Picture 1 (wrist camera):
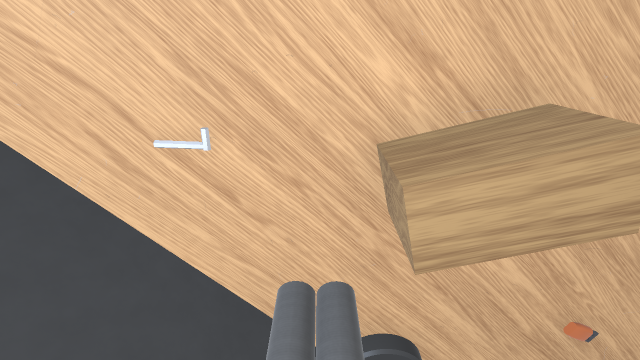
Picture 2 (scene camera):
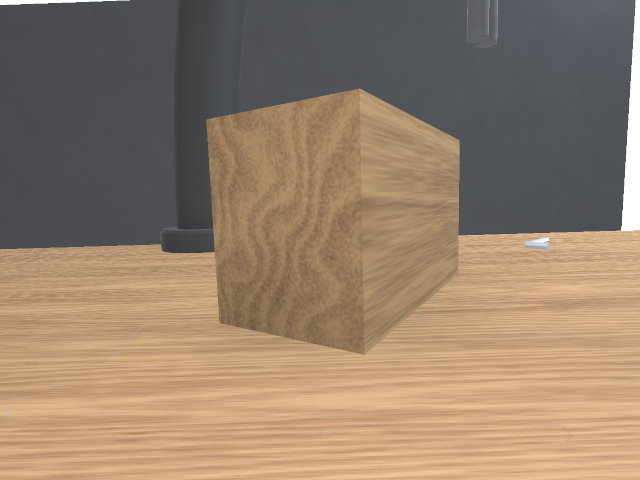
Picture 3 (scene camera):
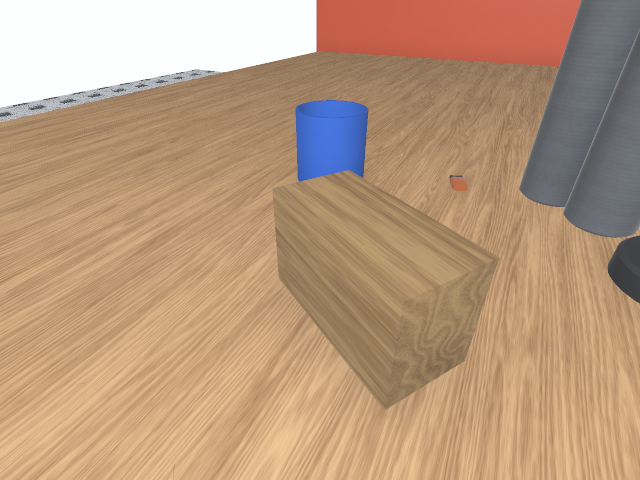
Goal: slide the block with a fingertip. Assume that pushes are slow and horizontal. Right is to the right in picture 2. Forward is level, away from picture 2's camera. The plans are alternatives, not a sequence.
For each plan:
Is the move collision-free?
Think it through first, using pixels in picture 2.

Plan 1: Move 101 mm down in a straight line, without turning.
Path of the gripper's tip: (482, 42) to (479, 205)
Height above the table: 138 mm to 37 mm
Nothing is in the way.
Answer: Yes

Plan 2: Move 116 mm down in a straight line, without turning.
Path of the gripper's tip: (482, 42) to (478, 228)
Height above the table: 138 mm to 22 mm
Nothing is in the way.
Answer: Yes

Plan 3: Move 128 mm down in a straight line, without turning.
Path of the gripper's tip: (482, 42) to (478, 245)
Height above the table: 138 mm to 11 mm
Nothing is in the way.
Answer: Yes
